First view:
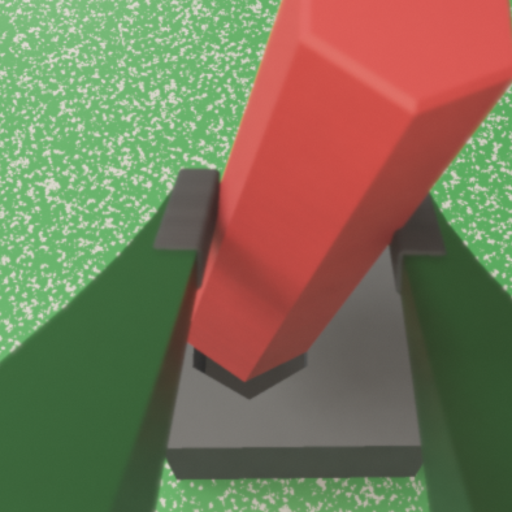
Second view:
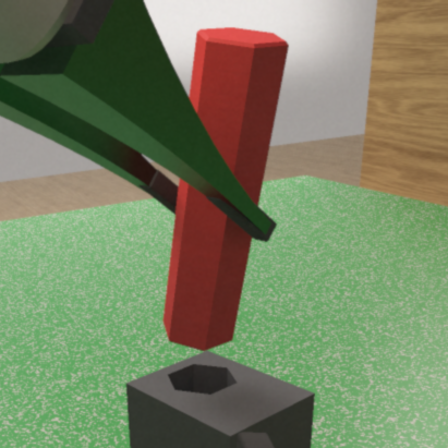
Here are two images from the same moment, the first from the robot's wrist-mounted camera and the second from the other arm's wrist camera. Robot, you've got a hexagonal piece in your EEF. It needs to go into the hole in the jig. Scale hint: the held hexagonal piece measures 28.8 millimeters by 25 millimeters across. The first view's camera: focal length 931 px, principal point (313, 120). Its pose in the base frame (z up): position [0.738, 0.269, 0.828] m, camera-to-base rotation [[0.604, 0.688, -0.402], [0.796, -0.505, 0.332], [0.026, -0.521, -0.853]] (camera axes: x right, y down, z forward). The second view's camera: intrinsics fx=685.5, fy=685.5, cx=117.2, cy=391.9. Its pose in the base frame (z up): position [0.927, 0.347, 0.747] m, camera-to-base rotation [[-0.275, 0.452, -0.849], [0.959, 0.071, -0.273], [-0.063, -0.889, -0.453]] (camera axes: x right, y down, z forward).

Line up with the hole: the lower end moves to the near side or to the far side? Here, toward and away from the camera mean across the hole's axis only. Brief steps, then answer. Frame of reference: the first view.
The first view: lower end at (247, 312), hole at (250, 334)
The second view: lower end at (196, 332), hole at (201, 378)
Let g be the gap along the axis, d the offset away from the first view's camera, and s the offset to the right in the first view
s ≈ -0.2 mm
In the first view it looks 4.3 mm out along the axis: 0.32 g + 0.95 d = 4.3
In the second view it looks 18.0 mm out along the axis: 0.9 g + 0.34 d - 0.28 s = 18.0
Solving: g = 20.9 mm, d = -2.5 mm
=> Far side
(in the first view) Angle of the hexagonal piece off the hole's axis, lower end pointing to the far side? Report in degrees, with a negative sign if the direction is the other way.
2
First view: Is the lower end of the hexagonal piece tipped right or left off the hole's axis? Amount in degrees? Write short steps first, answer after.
Lower end at (247, 312)
50 mm back along its center line: (302, 209)
If it were straight, that would be at (236, 204)
The difference has a component of 64.6 px right
At about 6.25 px/mm, that's 64.6 / 6.25 = 10.3 mm
Its top leans asin(10.3 / 50) = 12° that way, so its lower end points left
=> 12° left
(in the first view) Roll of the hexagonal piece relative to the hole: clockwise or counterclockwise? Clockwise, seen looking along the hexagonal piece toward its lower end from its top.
Clockwise
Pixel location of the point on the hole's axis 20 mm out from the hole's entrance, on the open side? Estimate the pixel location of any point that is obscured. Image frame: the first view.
(247, 303)
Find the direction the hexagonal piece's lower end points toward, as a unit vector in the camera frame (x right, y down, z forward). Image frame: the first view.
[-0.23, 0.50, 0.83]
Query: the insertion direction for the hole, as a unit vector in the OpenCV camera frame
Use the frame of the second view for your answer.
[0.06, 0.89, 0.45]
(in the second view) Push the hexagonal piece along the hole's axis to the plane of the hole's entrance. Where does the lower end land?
(197, 380)
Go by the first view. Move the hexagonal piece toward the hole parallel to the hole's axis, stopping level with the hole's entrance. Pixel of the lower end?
(250, 345)
